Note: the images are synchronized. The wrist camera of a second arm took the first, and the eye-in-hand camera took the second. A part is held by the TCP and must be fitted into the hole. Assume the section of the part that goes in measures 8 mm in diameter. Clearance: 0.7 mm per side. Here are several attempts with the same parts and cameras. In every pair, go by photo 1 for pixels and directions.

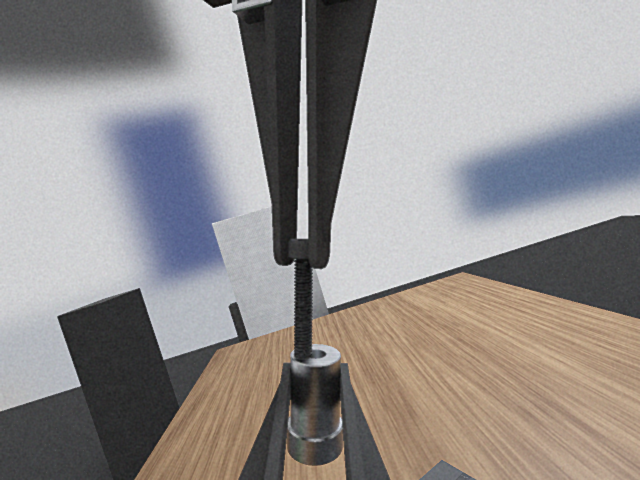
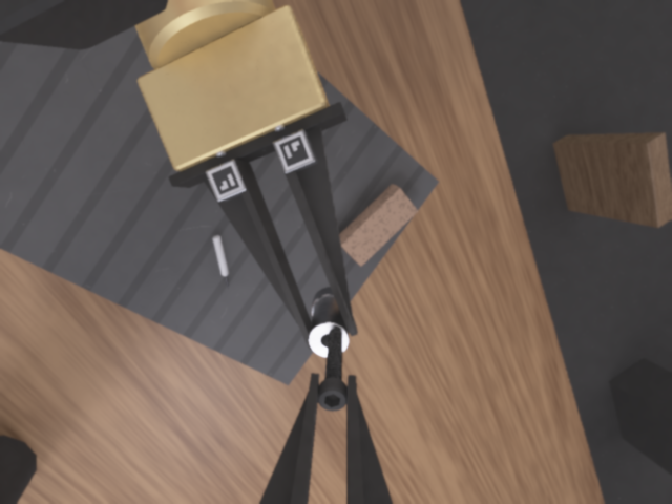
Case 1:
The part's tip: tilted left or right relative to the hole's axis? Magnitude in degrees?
0°
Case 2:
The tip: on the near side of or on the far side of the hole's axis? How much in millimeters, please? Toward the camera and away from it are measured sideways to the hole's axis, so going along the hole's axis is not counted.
near side, 2.8 mm

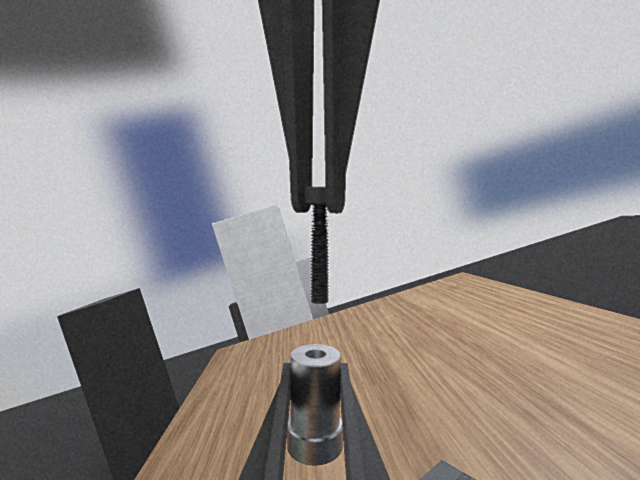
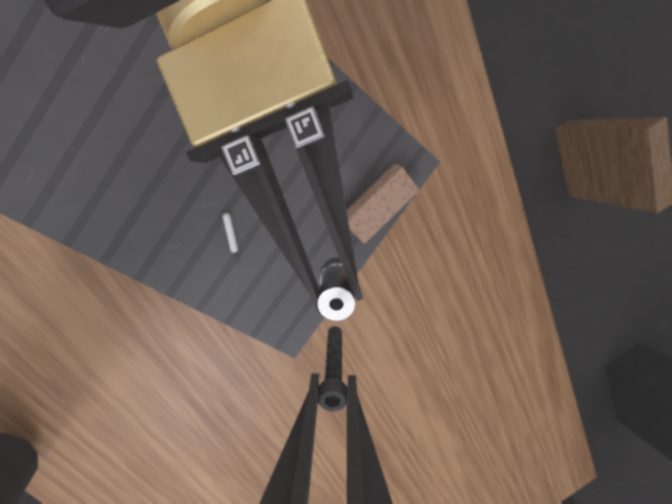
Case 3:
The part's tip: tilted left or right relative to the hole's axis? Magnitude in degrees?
right, 1°
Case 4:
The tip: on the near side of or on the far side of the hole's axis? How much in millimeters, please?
far side, 3.6 mm

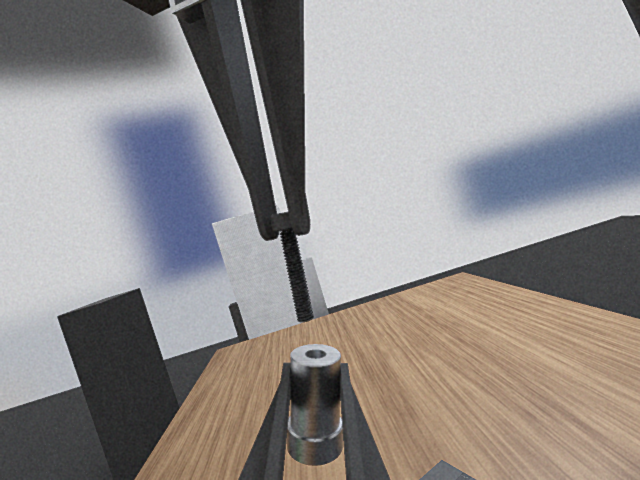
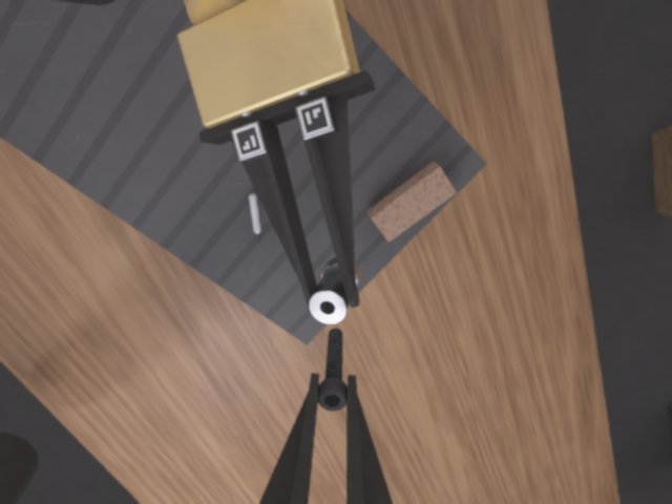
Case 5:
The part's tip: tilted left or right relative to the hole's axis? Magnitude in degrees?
right, 12°
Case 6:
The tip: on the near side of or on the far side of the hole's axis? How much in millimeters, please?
far side, 9.7 mm

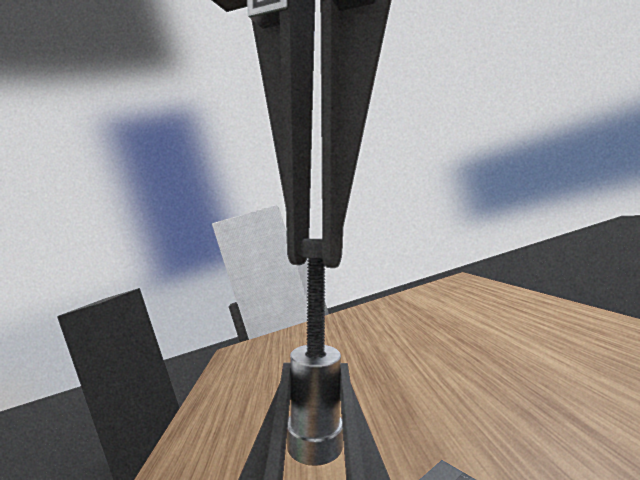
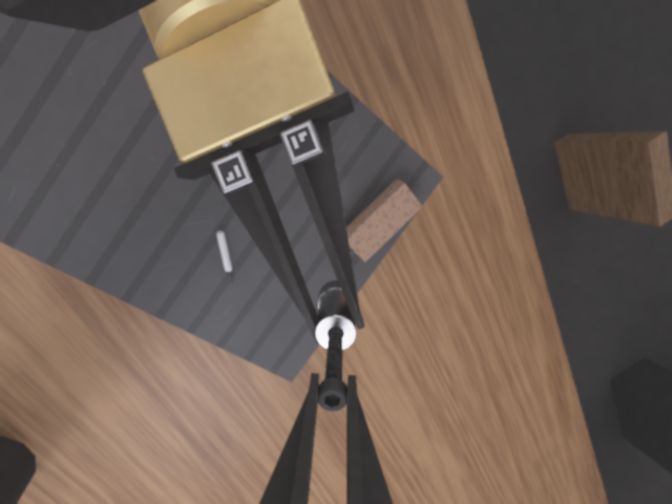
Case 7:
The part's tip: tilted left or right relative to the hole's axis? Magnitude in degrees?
0°
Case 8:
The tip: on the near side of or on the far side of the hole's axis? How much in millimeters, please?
0.0 mm

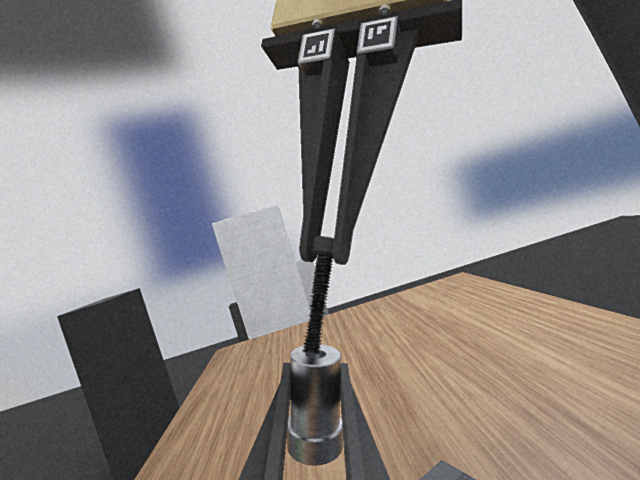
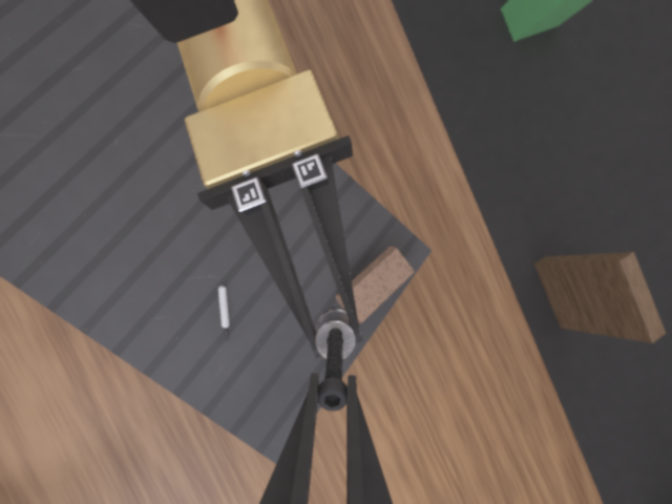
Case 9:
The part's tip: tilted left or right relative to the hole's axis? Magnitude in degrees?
left, 8°
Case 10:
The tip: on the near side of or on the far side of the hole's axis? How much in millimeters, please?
near side, 4.0 mm
